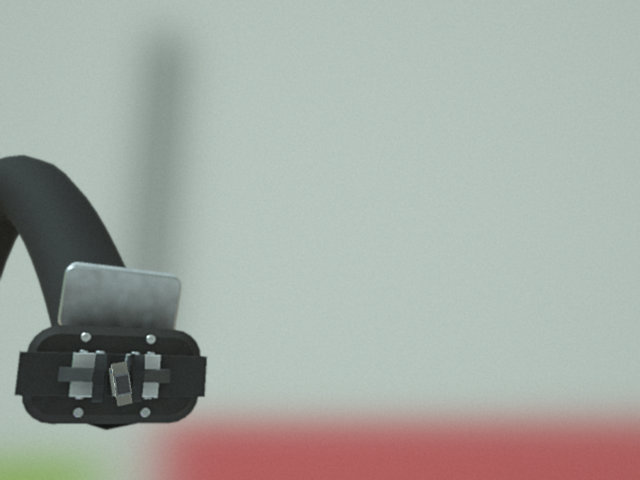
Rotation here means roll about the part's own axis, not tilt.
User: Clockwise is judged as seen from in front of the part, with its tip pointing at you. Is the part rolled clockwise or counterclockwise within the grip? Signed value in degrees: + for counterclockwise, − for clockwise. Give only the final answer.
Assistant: 13
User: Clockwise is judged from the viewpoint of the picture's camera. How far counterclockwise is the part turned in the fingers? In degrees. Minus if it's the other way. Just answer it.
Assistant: 13
